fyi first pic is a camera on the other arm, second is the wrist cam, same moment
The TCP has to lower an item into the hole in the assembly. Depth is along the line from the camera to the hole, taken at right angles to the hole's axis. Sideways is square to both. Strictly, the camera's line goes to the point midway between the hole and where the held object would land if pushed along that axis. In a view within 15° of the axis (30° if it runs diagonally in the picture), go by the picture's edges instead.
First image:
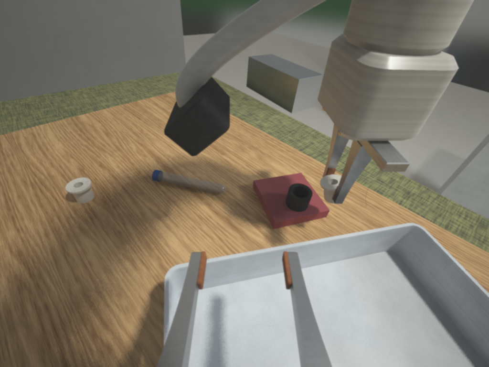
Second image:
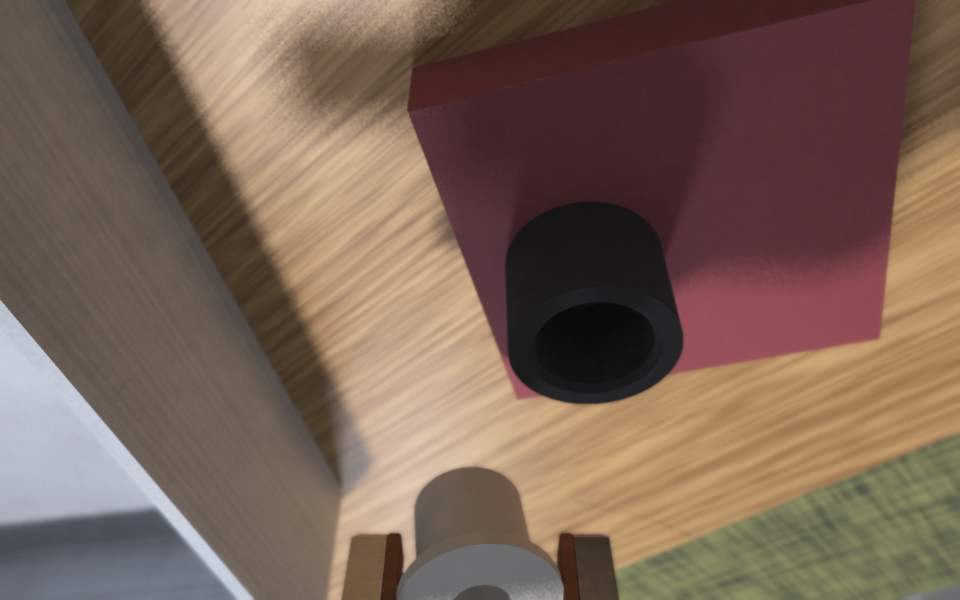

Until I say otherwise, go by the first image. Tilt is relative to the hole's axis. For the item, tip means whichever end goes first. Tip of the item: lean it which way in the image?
Left
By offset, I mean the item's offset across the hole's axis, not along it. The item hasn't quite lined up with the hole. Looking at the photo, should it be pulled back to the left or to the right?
It should be pulled back to the left.
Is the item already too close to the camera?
Yes
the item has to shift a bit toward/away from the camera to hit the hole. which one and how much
away, 2.8 mm
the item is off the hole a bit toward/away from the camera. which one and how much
toward, 2.8 mm
